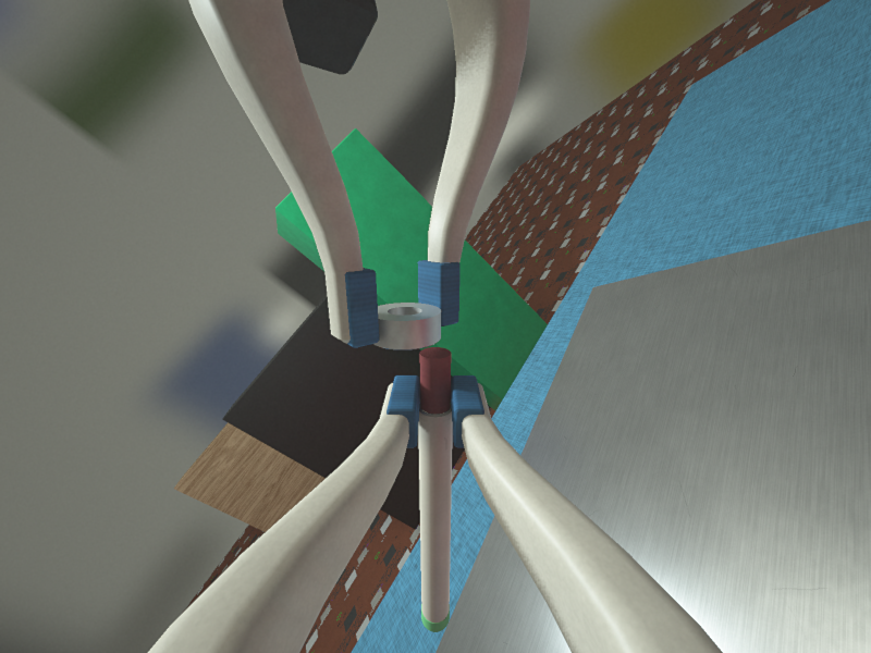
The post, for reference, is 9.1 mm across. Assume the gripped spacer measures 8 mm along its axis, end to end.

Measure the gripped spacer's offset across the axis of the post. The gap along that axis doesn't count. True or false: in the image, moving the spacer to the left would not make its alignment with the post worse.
False

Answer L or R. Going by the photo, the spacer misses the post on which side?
L

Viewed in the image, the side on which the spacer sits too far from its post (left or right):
Left
